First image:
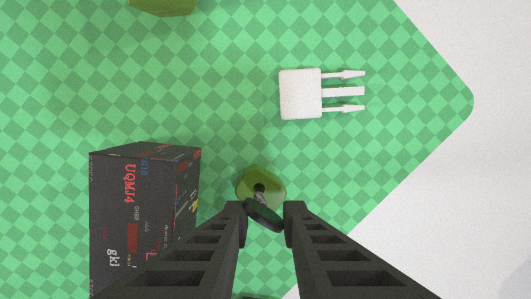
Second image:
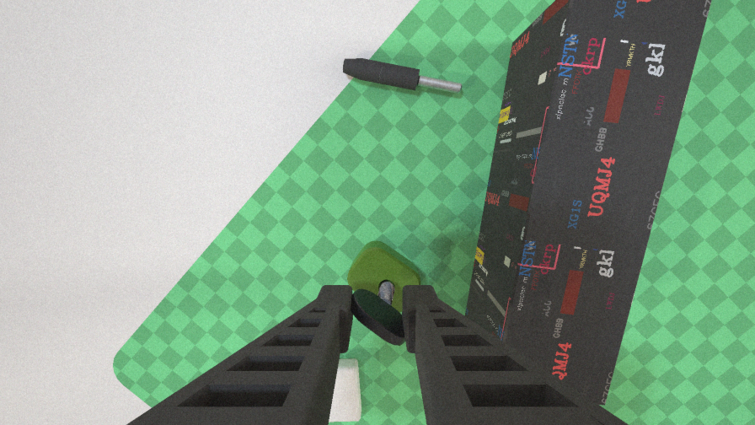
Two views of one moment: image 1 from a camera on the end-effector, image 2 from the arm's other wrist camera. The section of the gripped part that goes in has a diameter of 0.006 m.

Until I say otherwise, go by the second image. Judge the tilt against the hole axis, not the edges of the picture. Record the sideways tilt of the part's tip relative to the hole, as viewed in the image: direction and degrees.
Right, 6°

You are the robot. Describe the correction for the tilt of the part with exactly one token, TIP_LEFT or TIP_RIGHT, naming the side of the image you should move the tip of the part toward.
TIP_LEFT

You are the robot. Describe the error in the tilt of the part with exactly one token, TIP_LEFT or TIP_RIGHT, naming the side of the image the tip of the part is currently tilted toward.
TIP_RIGHT

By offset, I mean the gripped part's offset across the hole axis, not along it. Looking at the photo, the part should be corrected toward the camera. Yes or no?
No
